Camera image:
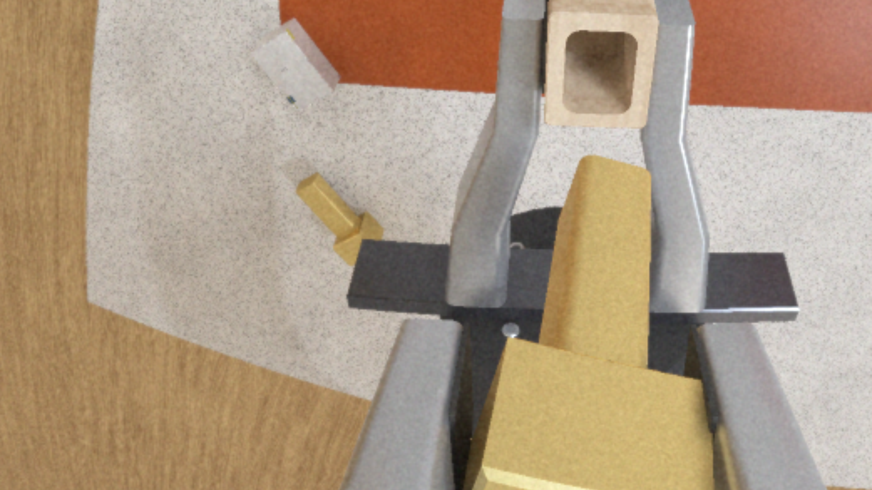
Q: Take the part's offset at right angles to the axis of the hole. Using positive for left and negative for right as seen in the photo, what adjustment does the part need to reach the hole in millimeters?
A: -0.6 mm

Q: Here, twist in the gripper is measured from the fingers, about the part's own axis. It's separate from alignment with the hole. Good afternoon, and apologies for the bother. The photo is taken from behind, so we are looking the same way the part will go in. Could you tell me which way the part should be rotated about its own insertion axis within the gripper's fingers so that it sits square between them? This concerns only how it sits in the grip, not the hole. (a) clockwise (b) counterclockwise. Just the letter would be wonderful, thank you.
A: b

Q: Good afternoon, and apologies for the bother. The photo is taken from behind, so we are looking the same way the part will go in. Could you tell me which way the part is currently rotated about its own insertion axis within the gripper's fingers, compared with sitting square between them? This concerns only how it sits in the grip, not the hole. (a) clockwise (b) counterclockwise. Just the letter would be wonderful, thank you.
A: a

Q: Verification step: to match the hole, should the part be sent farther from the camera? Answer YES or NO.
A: NO

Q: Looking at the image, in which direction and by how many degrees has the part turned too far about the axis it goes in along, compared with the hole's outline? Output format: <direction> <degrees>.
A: clockwise 12

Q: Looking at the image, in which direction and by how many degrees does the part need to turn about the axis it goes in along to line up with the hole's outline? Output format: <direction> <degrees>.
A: counterclockwise 12

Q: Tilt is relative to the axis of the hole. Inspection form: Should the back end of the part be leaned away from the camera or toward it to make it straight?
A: The back end should be leaned 3° away from the camera.

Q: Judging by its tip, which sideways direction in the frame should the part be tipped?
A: Left
